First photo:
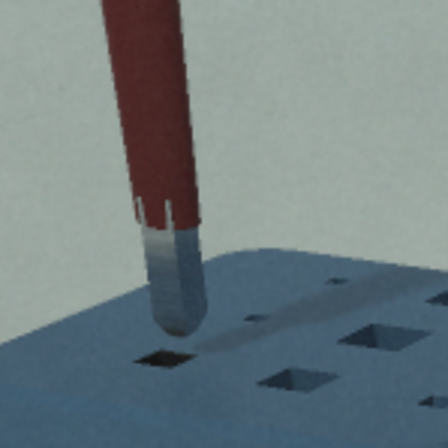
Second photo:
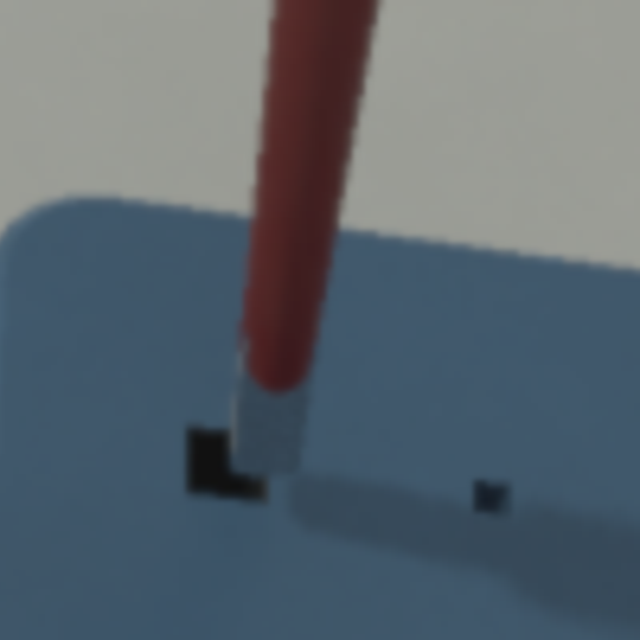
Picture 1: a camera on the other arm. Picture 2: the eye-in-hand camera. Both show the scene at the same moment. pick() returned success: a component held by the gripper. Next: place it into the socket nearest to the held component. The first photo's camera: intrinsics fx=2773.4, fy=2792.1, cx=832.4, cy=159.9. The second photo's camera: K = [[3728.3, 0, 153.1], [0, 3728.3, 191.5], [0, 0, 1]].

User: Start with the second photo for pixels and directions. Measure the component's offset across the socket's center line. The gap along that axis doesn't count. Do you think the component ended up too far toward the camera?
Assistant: Yes

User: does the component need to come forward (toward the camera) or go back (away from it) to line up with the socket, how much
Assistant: back, 0.6 mm

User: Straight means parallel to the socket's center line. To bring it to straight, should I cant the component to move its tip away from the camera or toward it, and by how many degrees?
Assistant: Tip toward the camera, 3°

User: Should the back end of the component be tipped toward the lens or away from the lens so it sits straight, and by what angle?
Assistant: Away from the lens, 3°

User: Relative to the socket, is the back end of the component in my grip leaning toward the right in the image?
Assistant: No

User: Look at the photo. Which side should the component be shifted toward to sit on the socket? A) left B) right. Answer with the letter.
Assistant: A

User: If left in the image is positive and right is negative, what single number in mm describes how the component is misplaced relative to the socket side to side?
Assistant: -1.7 mm

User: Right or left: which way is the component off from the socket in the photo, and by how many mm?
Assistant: Right, 1.7 mm
